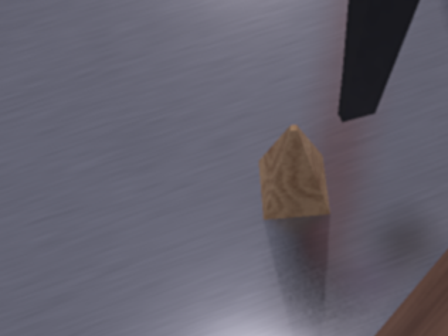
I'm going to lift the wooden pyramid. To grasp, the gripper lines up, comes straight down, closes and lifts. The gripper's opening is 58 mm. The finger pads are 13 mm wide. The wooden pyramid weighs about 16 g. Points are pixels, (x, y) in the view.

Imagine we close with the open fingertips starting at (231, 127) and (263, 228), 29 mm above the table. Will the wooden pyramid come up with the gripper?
No
